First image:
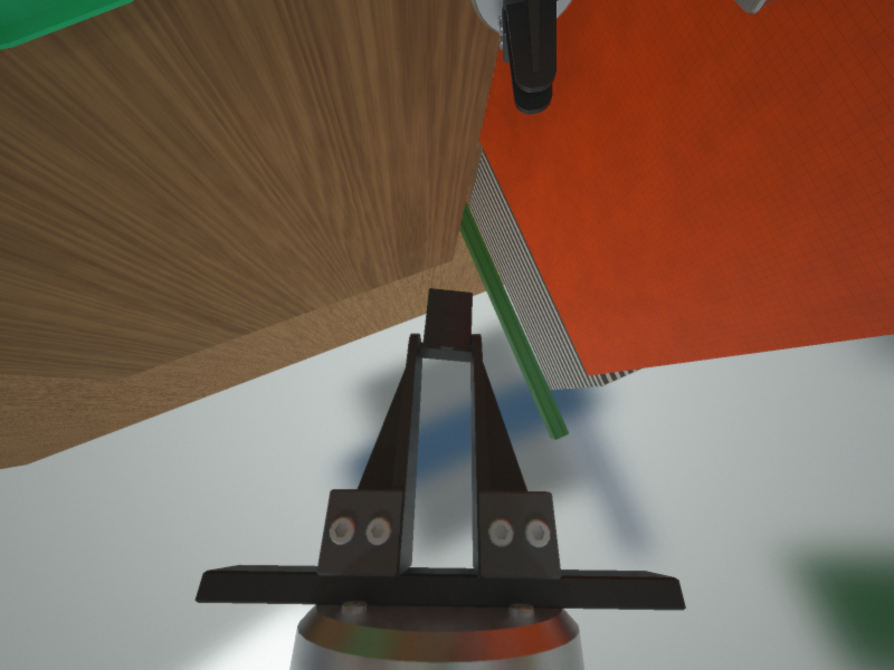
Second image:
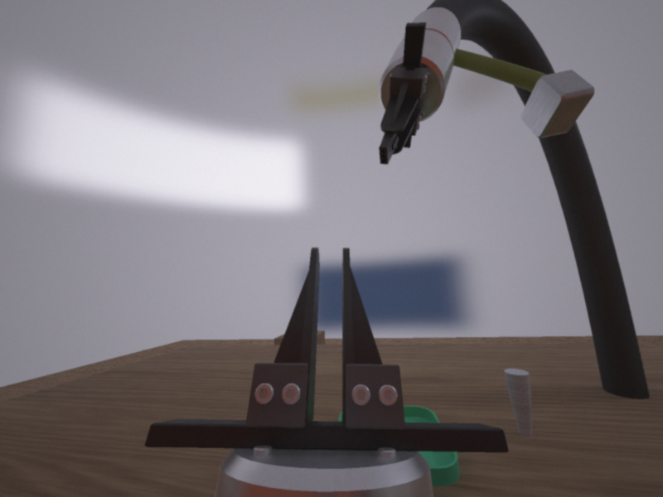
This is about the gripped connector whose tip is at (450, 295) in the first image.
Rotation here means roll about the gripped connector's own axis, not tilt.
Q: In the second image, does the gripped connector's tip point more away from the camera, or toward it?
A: toward

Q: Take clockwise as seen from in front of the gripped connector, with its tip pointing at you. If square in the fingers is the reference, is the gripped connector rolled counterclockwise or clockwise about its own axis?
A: counterclockwise

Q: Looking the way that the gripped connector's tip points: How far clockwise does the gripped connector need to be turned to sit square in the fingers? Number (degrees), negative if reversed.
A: -5.7
